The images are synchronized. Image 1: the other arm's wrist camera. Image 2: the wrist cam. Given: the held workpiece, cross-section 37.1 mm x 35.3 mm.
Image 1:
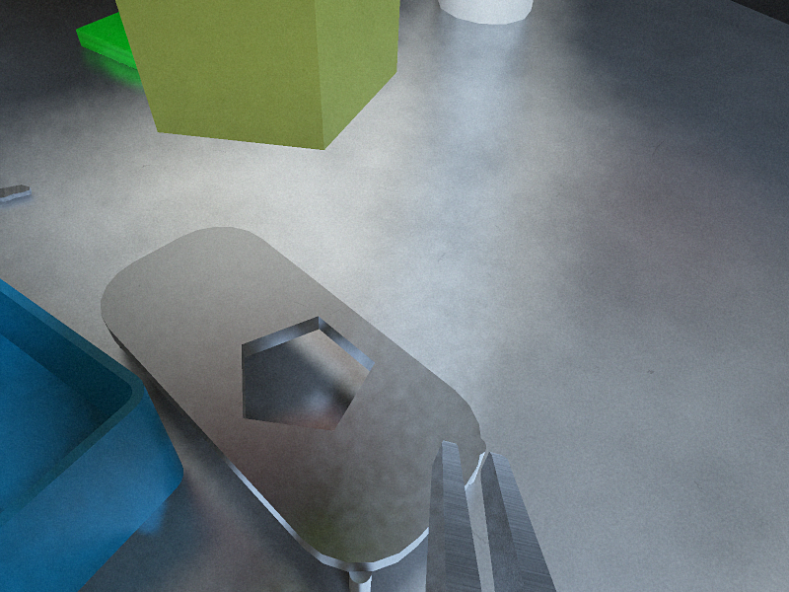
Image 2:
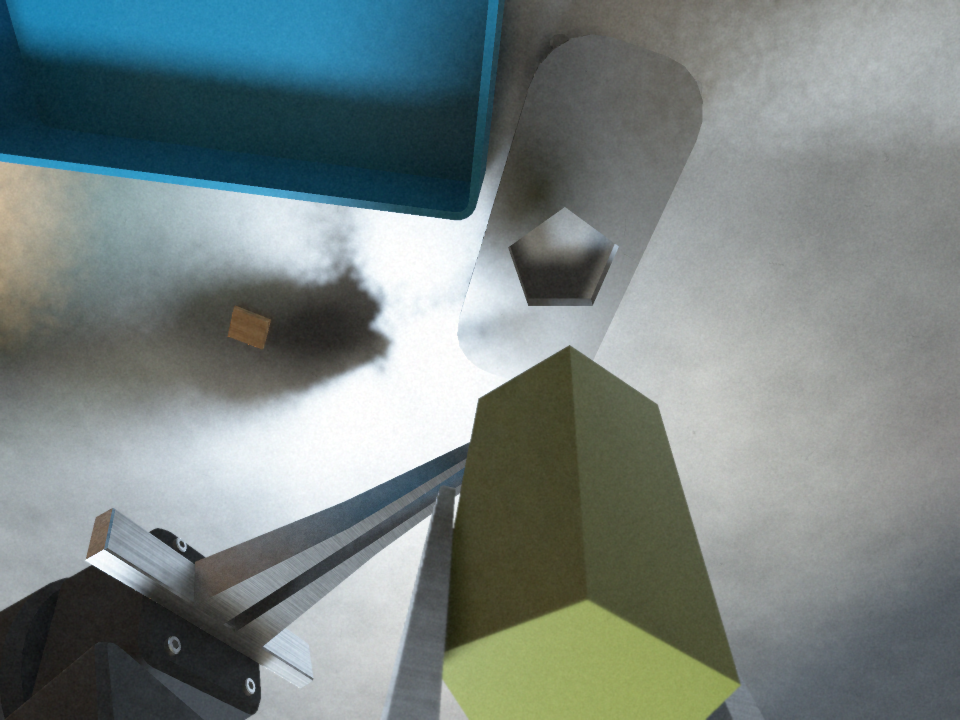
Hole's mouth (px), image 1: (302, 371)
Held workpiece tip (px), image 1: (271, 80)
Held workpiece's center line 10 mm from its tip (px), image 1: (262, 14)
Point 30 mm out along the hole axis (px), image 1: (294, 298)
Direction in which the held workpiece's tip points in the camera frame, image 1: [-0.04, 0.65, 0.76]
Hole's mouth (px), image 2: (562, 263)
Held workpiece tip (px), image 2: (565, 424)
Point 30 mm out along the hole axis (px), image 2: (568, 300)
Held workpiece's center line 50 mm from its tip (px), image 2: (574, 648)
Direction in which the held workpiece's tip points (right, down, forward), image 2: [0.11, -0.51, 0.85]
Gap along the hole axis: 86.4 mm
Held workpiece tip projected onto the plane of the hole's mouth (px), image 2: (549, 272)
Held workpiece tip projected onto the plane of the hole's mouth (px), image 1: (304, 388)

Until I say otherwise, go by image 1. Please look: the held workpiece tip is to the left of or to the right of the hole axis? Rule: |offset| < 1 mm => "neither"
neither

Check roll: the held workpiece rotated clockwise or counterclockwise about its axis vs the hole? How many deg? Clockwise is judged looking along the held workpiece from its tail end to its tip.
0.0°

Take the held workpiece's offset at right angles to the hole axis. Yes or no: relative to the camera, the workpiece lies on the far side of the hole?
No

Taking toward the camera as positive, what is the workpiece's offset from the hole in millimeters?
5.4 mm
